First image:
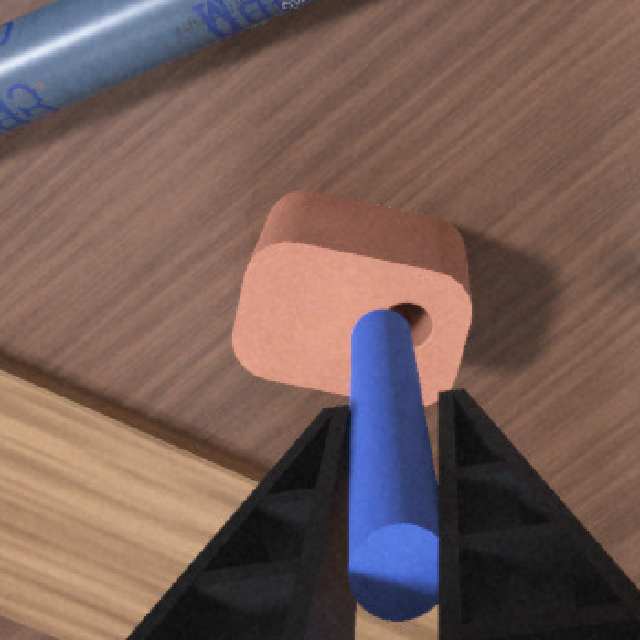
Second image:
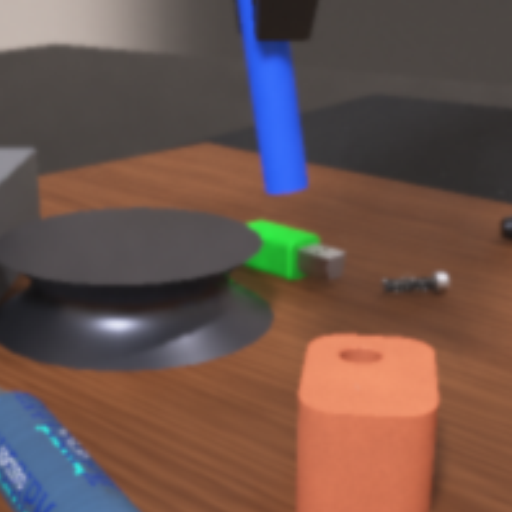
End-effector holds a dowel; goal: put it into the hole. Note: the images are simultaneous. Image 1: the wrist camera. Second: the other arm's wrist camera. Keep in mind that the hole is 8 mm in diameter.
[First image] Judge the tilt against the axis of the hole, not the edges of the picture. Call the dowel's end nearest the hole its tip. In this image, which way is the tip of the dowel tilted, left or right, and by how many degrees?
Left, 3 degrees
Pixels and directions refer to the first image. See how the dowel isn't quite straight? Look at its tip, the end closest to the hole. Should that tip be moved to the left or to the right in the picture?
Right
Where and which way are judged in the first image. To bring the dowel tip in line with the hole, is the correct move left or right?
Right
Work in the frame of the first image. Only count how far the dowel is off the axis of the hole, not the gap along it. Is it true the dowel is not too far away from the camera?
Yes
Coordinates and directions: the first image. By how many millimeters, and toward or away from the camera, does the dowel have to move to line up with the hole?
15 mm away from the camera.
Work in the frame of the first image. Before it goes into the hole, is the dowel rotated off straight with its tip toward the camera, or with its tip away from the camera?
It's rotated with its tip away from the camera.
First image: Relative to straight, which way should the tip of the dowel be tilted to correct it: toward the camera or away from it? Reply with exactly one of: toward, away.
toward
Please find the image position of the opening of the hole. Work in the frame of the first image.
[406, 327]
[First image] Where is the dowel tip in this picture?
[381, 338]
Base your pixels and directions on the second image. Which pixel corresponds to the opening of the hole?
[360, 354]
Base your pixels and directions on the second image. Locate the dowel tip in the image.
[286, 188]
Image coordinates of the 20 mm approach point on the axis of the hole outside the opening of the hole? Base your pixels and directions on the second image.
[365, 252]
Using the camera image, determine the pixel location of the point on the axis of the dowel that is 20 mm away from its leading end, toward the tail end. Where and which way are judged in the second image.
[270, 70]
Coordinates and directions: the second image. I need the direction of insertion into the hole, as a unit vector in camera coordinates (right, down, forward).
[0.00, 0.92, 0.40]
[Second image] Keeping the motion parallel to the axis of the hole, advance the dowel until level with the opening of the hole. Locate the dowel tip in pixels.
[283, 362]
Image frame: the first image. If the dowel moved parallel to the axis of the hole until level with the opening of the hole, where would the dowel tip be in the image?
[390, 237]
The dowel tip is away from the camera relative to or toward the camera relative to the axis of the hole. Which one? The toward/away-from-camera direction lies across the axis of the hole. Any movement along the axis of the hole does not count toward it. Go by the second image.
Toward
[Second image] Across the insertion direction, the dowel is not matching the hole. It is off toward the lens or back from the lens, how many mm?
Toward the lens, 5 mm.
